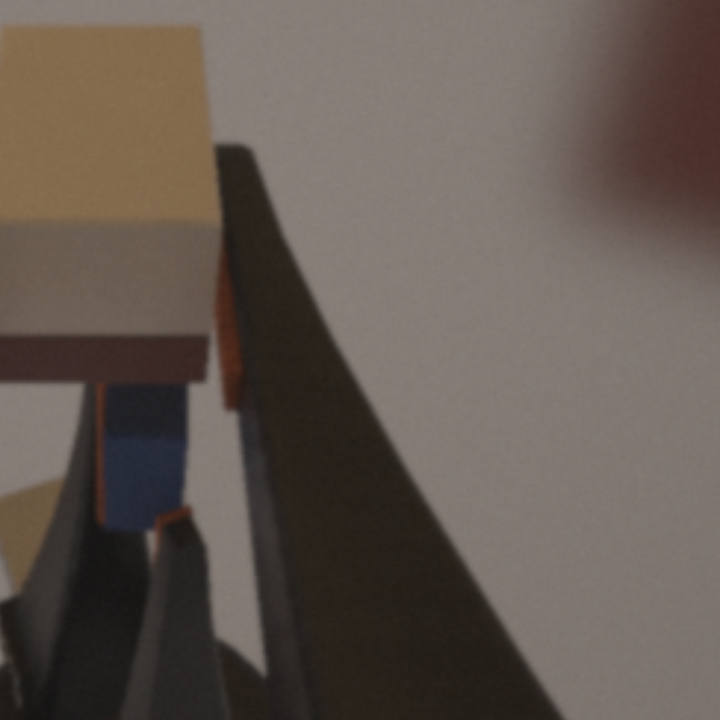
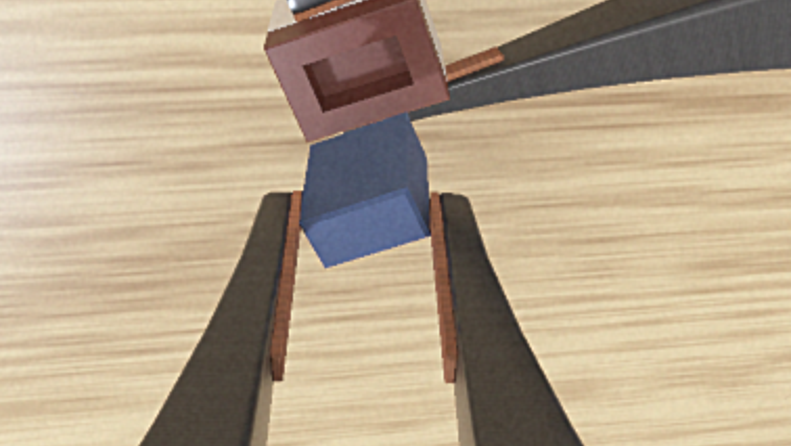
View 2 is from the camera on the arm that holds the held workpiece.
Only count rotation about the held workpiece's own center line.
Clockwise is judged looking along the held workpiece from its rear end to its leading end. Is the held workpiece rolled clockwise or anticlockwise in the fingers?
Anticlockwise
